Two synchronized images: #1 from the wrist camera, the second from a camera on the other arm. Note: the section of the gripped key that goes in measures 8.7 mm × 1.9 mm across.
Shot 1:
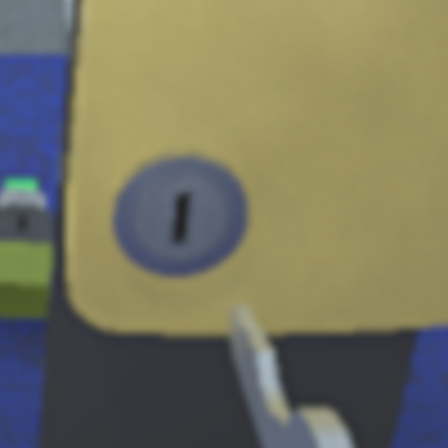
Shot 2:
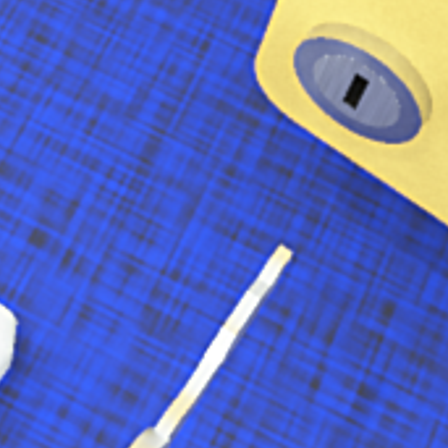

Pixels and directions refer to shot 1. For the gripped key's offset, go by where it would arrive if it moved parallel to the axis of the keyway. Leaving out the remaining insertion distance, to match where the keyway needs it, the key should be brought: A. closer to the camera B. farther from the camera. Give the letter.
A
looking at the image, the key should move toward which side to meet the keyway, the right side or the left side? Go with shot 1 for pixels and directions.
the left side
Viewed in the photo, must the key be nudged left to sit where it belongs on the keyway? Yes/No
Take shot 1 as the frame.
Yes
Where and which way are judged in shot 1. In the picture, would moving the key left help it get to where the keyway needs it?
Yes
